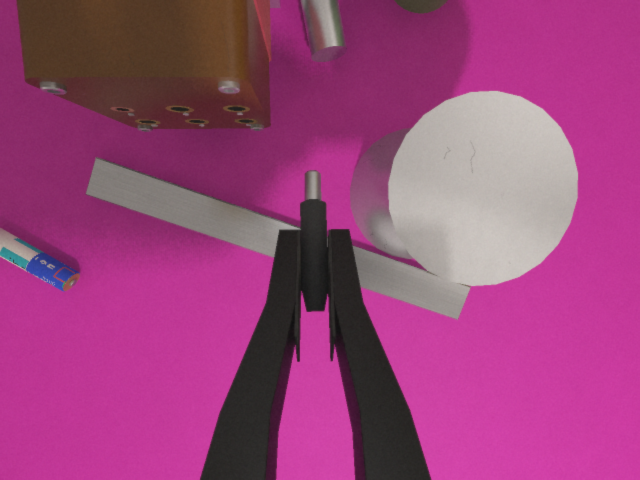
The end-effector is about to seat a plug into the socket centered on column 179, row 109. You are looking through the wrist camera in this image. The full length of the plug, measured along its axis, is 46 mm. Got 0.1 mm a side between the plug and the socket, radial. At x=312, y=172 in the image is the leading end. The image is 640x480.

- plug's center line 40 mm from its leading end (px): x=315, y=293
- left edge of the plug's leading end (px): x=306, y=171
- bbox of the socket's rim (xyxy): [170, 106, 189, 111]
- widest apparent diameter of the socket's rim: 19 px
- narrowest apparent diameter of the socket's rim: 4 px
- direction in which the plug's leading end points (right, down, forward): [-0.02, -0.98, 0.19]
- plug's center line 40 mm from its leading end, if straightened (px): x=314, y=289
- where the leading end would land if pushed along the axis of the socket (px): x=311, y=109

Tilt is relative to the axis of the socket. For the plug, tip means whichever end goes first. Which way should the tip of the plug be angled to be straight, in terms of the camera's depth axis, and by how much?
Toward the camera, 17°

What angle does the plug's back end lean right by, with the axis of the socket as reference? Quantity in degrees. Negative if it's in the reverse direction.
-3
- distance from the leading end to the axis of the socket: 42.1 mm
